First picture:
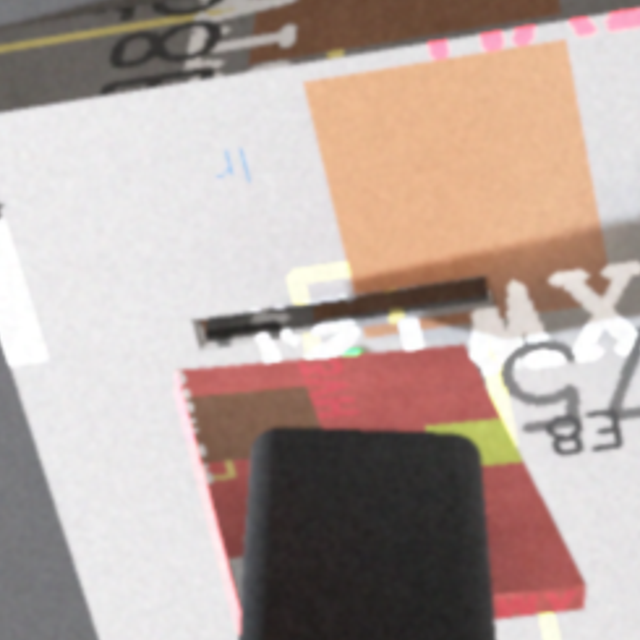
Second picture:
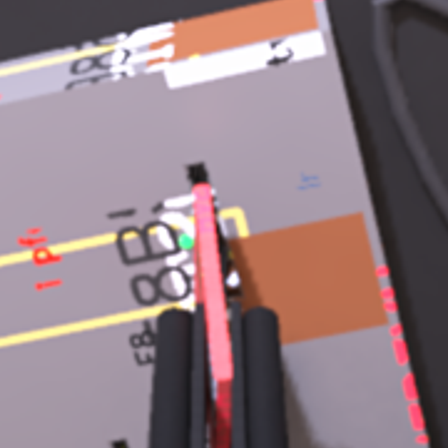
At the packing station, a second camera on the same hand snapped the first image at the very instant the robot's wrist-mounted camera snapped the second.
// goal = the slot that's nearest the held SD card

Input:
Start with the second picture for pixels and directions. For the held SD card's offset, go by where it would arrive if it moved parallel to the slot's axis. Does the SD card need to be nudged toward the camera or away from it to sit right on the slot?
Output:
Away from it

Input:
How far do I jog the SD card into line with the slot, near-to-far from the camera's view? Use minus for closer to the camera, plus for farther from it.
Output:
+2 mm

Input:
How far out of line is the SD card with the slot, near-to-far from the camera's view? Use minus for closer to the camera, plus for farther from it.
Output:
-2 mm

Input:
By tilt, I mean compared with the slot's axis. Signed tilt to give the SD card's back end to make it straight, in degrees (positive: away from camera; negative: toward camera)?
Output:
-14°

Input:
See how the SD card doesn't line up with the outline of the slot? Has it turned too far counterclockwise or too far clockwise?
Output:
clockwise

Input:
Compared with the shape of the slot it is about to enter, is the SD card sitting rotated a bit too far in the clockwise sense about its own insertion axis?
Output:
Yes

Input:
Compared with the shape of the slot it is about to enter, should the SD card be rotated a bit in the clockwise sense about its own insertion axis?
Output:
No

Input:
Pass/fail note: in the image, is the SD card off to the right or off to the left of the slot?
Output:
Off to the left

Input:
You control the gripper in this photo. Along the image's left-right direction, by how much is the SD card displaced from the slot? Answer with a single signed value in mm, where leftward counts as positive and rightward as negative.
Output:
+2 mm

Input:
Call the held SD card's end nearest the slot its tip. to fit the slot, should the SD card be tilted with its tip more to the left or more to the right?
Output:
right

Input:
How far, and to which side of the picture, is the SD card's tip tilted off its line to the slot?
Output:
6° to the left
